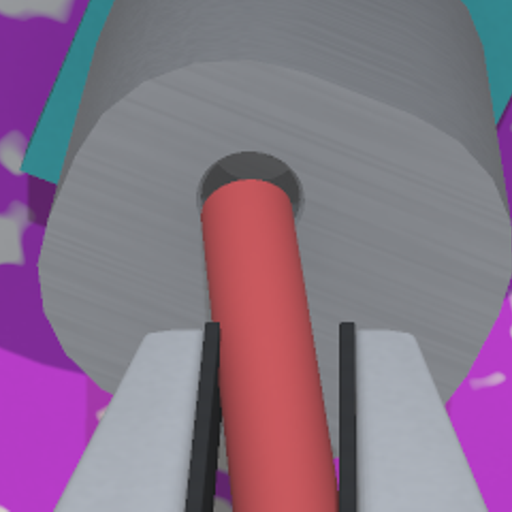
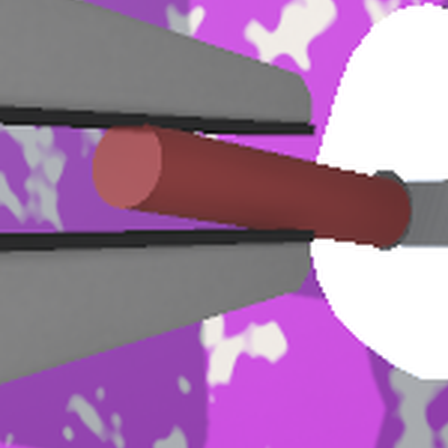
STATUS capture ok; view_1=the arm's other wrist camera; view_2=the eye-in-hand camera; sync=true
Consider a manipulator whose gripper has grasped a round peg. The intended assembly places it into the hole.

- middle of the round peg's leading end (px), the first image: (246,214)
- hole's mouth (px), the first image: (250,200)
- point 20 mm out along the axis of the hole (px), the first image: (236,357)
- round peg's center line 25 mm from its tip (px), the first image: (285,496)
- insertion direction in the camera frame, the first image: [0.00, -0.36, 0.93]
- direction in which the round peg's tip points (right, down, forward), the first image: [-0.13, -0.56, 0.82]
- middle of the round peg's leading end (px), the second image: (380,212)
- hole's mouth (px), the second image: (384,210)
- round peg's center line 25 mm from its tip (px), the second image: (175,173)
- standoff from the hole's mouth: 1.0 mm
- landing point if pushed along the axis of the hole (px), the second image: (388,212)
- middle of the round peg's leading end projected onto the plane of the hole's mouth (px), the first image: (247,207)
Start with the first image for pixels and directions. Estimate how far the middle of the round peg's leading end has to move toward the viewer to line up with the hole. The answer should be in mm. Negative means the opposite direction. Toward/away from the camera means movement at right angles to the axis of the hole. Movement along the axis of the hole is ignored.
0.6
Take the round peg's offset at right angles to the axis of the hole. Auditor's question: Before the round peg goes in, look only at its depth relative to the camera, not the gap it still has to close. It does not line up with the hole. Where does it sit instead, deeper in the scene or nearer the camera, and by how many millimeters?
Deeper in the scene, 0.6 mm
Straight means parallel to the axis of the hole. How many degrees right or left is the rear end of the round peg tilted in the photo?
9° right.
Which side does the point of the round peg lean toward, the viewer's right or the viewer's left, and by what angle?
The viewer's left, 9°
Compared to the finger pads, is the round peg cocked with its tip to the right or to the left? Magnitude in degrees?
left, 7°
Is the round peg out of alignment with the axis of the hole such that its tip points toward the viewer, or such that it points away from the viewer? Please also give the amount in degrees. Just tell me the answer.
toward, 13°
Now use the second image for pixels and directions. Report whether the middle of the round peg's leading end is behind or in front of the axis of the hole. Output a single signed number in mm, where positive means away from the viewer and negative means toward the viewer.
-0.6
